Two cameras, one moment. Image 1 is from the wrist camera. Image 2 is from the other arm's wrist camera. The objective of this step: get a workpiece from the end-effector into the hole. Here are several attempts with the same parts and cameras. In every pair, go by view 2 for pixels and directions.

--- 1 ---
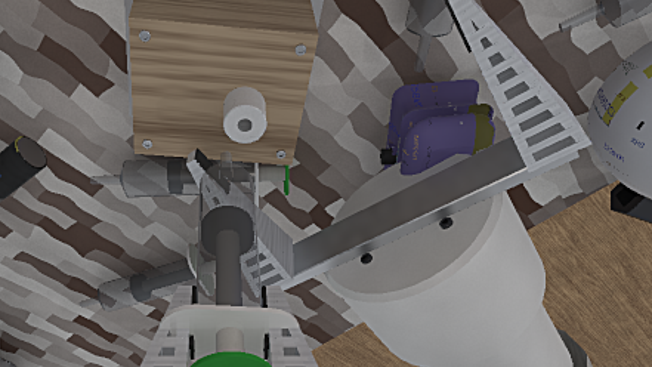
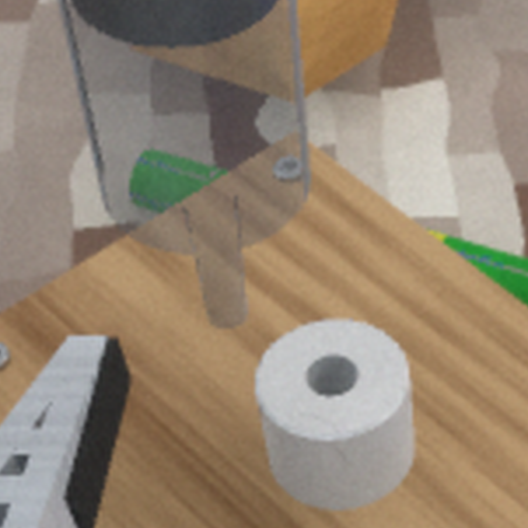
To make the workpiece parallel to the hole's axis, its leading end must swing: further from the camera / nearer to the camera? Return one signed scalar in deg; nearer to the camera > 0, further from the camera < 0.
-0.5
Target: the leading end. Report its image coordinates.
(227, 314)
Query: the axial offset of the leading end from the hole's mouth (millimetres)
10.1

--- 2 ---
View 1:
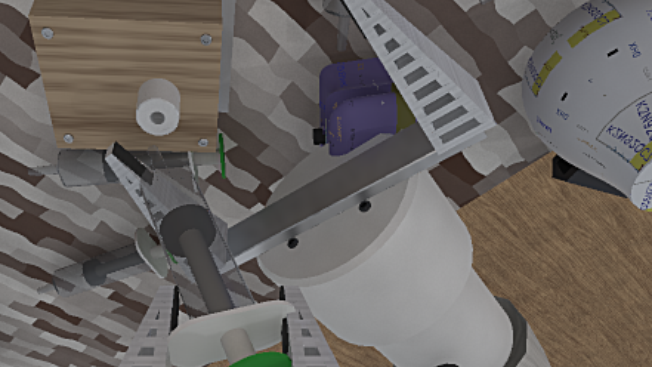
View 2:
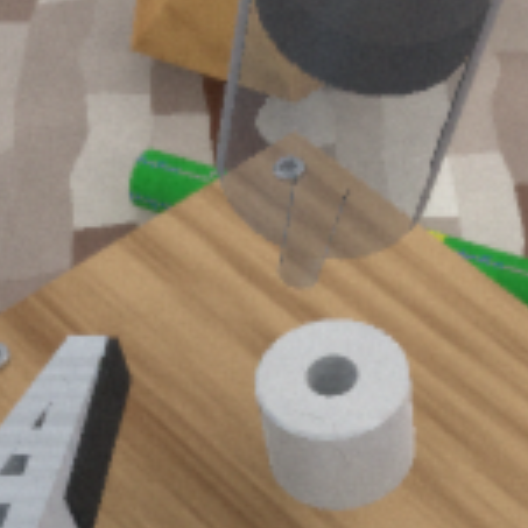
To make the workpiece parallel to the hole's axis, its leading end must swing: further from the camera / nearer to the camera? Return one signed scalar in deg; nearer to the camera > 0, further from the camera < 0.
13.6
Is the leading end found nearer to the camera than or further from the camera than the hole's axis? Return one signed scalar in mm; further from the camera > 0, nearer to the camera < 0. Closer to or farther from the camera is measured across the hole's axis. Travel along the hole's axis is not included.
0.0
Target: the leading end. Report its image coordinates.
(298, 271)
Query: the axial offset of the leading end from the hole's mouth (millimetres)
16.6

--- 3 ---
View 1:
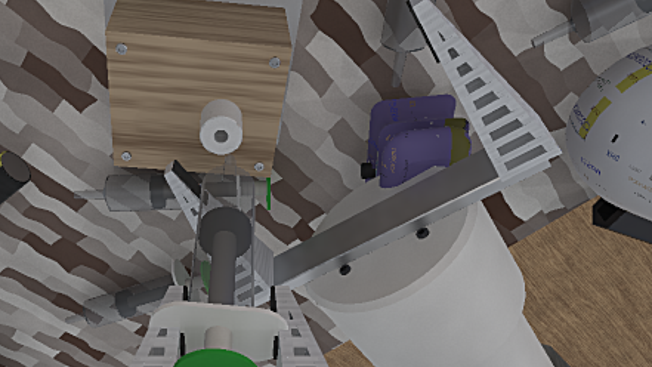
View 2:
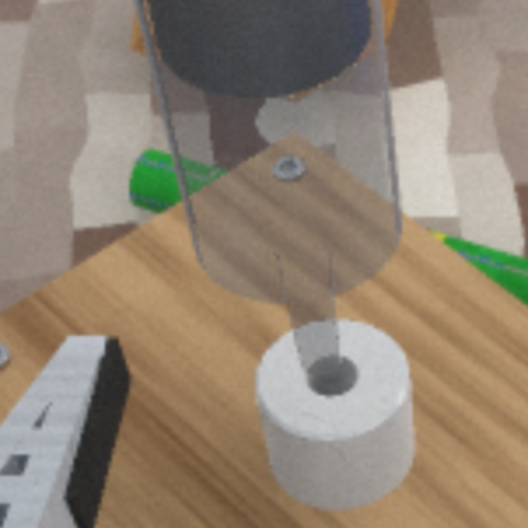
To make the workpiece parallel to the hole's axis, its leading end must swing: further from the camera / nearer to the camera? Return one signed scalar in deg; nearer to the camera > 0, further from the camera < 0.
-2.0
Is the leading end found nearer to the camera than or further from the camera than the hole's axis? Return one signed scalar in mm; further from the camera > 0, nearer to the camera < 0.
-5.2
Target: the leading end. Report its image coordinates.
(320, 361)
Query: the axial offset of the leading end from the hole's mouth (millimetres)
9.0

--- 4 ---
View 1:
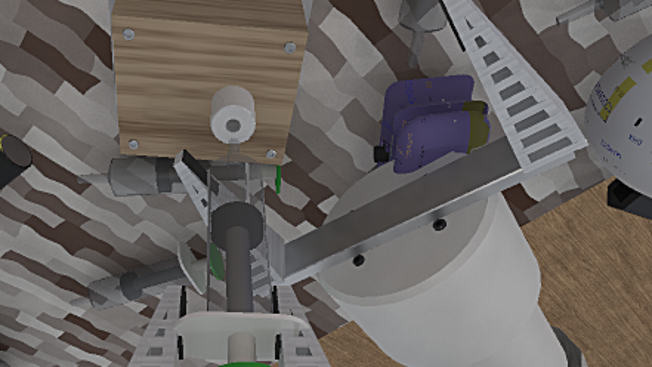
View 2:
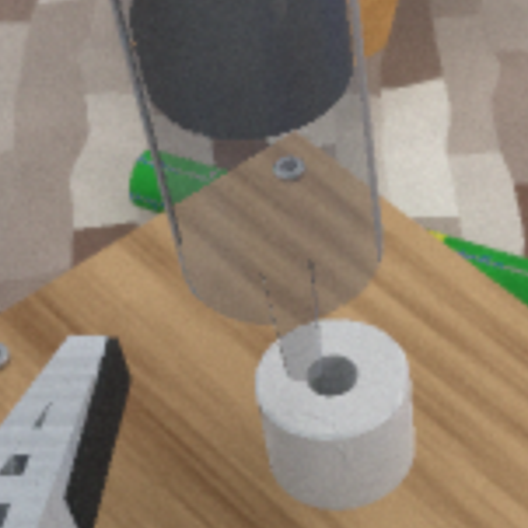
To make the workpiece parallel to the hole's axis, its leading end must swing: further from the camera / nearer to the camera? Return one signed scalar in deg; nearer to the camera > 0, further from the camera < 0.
1.4
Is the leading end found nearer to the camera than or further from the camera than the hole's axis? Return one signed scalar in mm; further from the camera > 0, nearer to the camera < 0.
-2.4
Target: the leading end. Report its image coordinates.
(304, 366)
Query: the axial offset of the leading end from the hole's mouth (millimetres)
5.0

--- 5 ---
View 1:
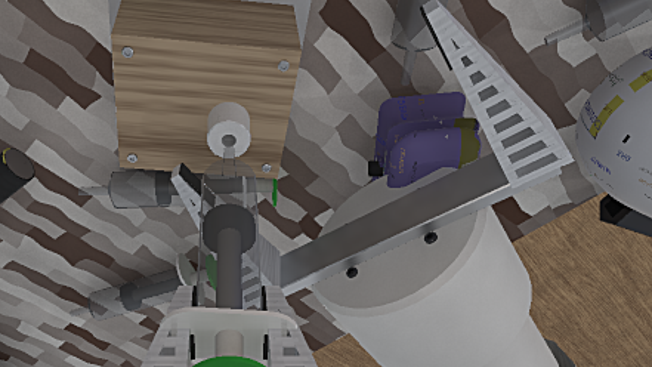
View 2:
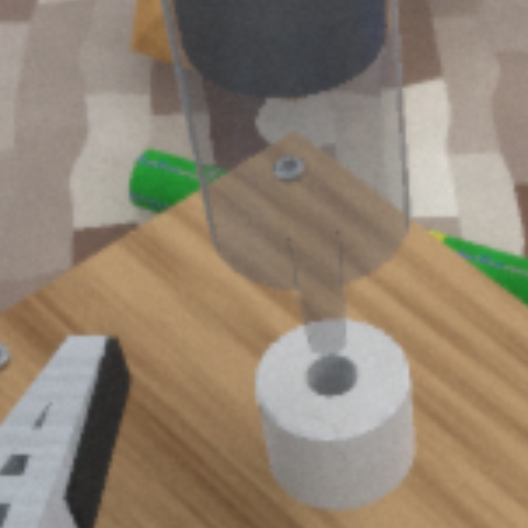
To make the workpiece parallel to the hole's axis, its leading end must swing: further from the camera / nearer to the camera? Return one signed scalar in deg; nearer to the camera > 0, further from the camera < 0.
0.1
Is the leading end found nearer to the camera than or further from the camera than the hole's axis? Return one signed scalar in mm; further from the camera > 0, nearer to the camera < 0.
-0.1
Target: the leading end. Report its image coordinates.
(327, 341)
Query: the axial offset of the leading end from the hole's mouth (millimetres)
5.8

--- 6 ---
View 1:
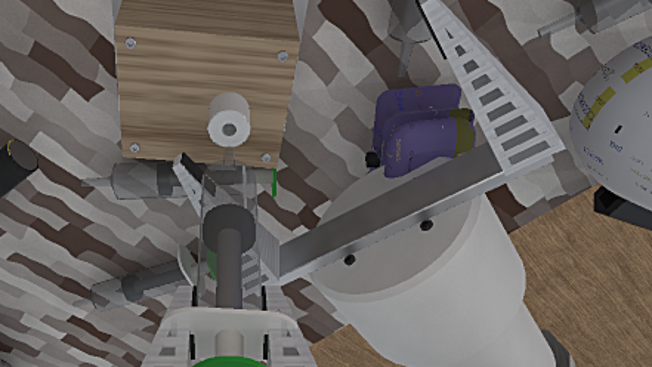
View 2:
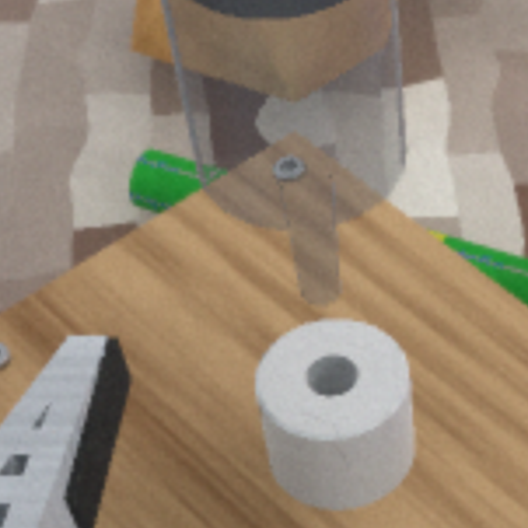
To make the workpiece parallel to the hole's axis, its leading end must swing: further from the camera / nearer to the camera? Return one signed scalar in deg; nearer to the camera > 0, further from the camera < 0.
0.0
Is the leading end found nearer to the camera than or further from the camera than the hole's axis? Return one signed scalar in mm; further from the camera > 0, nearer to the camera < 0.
0.0
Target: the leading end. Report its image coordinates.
(320, 291)
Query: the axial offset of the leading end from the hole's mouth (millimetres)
13.3
